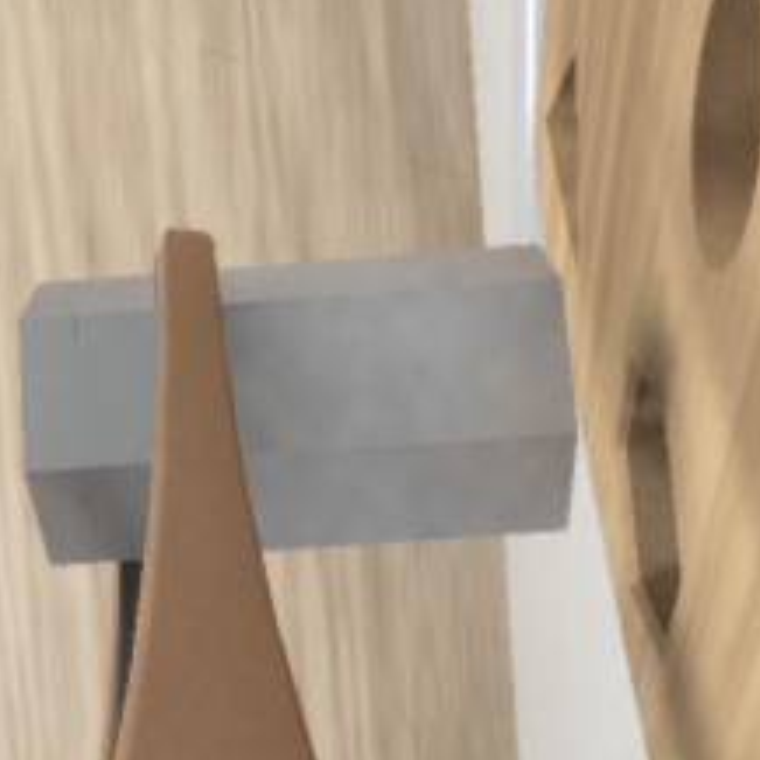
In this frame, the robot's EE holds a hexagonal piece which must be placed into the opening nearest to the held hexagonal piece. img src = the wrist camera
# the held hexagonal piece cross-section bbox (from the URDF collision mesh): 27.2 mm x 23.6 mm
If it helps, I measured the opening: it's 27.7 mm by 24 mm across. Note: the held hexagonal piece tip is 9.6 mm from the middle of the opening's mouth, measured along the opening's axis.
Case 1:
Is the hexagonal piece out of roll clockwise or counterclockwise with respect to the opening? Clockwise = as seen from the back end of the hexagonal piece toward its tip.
Counterclockwise

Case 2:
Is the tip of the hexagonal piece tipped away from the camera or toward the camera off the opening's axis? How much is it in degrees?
0.0°

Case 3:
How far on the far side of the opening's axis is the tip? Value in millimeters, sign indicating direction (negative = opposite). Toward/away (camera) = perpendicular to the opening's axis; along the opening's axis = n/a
-10.3
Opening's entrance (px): (645, 506)
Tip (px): (552, 384)
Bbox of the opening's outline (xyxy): [618, 373, 676, 640]
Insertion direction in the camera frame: [1.00, -0.07, -0.06]
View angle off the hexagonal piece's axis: 81.6°
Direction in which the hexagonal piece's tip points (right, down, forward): [1.00, -0.07, -0.06]
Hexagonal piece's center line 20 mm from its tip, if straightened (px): (335, 400)
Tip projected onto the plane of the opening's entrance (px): (656, 376)
